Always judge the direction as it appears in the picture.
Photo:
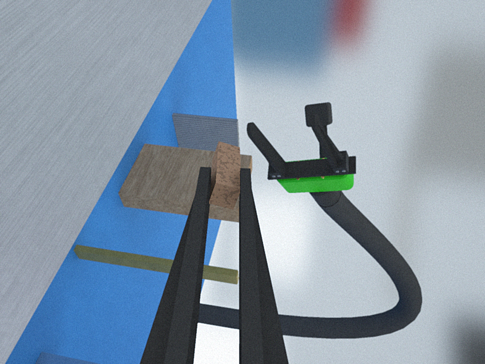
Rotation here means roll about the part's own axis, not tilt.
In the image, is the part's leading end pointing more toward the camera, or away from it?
away

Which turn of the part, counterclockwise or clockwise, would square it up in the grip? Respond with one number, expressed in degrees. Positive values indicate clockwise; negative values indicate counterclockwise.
-16

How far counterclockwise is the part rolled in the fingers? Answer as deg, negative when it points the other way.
-16
